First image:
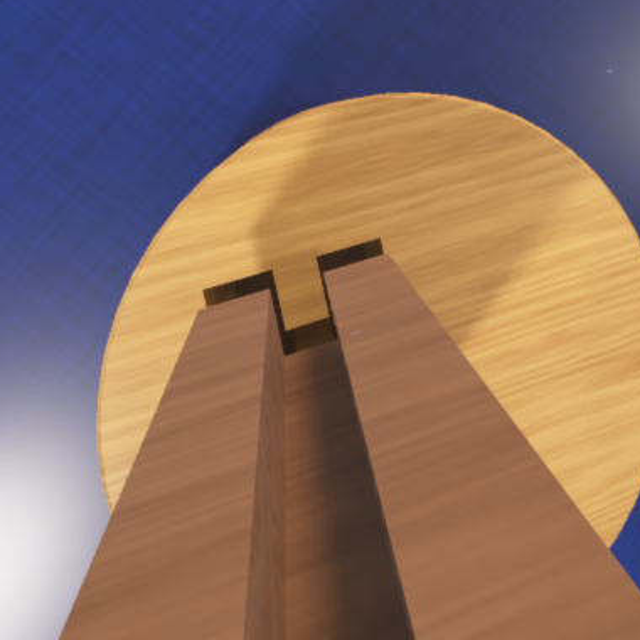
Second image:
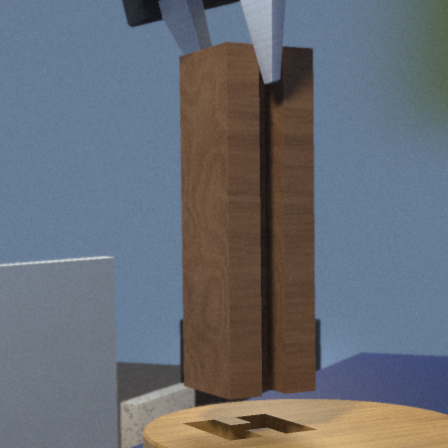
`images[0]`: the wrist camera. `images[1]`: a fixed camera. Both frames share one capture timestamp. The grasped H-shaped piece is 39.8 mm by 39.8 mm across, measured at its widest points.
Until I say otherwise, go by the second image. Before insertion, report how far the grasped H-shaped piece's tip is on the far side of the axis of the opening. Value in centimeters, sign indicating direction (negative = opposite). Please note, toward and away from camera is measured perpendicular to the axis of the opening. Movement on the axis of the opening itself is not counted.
+0.01
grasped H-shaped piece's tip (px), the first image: [317, 374]
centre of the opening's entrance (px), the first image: [313, 350]
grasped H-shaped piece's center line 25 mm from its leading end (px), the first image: [323, 424]
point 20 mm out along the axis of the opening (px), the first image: [317, 381]
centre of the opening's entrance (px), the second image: [248, 426]
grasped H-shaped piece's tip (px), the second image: [248, 388]
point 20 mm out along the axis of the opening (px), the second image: [248, 378]
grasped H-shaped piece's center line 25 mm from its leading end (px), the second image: [247, 328]
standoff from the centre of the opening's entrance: 1.60 cm
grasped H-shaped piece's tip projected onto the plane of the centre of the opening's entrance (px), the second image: [249, 426]
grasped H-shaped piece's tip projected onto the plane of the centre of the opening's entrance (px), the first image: [314, 350]
